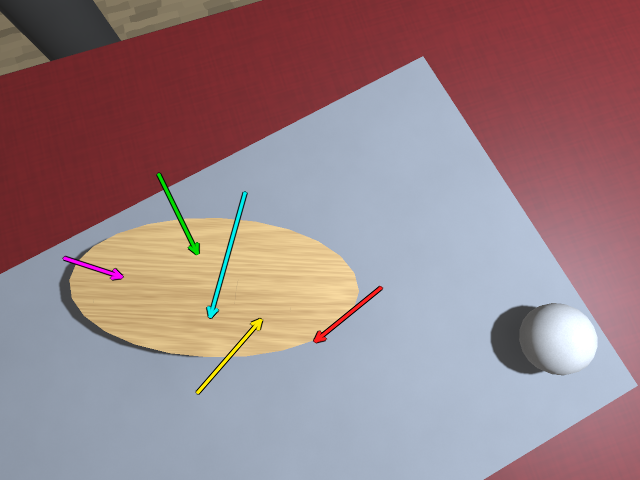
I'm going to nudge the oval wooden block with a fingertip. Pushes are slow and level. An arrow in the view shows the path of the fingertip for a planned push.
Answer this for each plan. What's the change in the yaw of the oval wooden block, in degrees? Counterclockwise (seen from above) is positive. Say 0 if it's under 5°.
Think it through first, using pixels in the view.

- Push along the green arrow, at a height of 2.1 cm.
Center of mass: (217, 287)
Path: (158, 174) to (197, 252)
Looking along the push, its line passes 0.1 cm right of the center of mass.
That leaves almost no lever to turn it.
Answer: 0
